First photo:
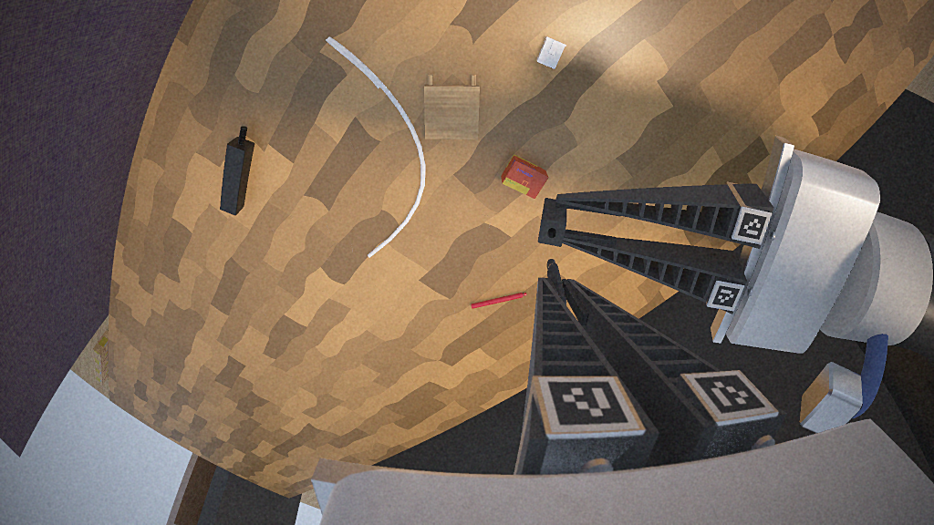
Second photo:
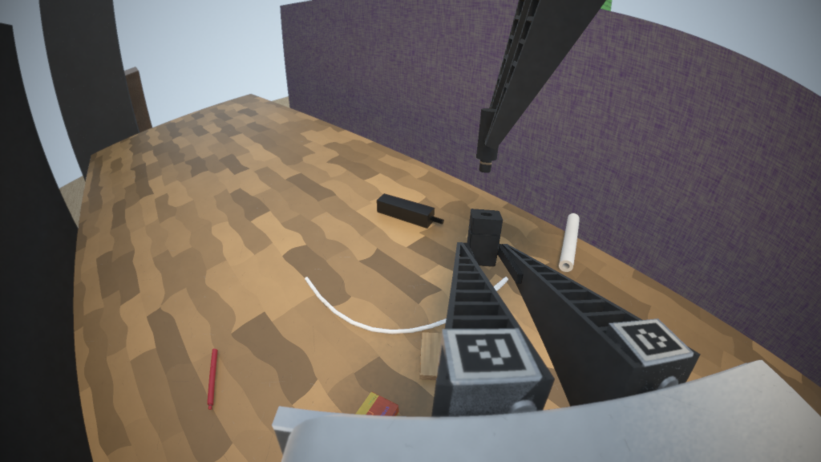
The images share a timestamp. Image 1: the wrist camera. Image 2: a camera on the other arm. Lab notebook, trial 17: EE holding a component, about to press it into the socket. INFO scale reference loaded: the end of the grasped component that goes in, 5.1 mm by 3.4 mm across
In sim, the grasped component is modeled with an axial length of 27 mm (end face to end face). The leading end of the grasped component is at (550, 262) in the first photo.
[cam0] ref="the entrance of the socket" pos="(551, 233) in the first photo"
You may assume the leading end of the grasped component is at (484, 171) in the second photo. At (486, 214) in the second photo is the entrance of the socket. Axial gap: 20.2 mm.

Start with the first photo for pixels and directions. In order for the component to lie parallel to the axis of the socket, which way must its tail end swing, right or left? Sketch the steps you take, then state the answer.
Tip at (550, 262)
10 mm back along its center line: (554, 277)
If it were straight, that would be at (549, 276)
The difference has a component of 4.8 px right
At about 2.36 px/mm, that's 4.8 / 2.36 = 2.0 mm
Its tail end leans asin(2.0 / 10) = 12° that way, so its tip points left
=> left
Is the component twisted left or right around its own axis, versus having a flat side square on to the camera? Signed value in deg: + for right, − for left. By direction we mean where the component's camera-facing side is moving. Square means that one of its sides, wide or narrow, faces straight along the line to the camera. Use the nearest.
21
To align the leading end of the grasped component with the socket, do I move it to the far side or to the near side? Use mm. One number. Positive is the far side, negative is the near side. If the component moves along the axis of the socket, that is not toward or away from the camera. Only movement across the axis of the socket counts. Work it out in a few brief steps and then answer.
The first photo: tip at (550, 262), socket at (551, 233)
The second photo: tip at (484, 171), socket at (486, 214)
Let g be the gap along the axis, d the offset away from the first photo's camera, and s the offset to the right in the first photo
s ≈ 0.8 mm
In the first photo it looks 13.1 mm out along the axis: 0.51 g + 0.86 d = 13.1
In the second photo it looks 18.3 mm out along the axis: 0.94 g - 0.09 d - 0.34 s = 18.3
Solving: g = 20.1 mm, d = 3.3 mm
=> -3.3
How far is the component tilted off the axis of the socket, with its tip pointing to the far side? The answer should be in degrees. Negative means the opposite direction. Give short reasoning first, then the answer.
Tip at (550, 262)
10 mm back along its center line: (554, 277)
If it were straight, that would be at (549, 276)
The difference has a component of 0.4 px to the far side
At about 1.9 px/mm, that's 0.4 / 1.9 = 0.2 mm
Its tail end leans asin(0.2 / 10) = 1° that way, so its tip points to the near side
=> -1
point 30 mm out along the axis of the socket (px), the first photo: (548, 269)
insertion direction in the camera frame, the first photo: [0.23, -0.57, 0.79]
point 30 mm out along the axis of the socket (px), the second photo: (493, 149)
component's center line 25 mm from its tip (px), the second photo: (491, 115)
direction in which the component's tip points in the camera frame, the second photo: [-0.01, 0.81, 0.59]
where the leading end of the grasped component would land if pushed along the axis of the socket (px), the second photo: (479, 214)
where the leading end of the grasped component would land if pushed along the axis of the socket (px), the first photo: (553, 239)
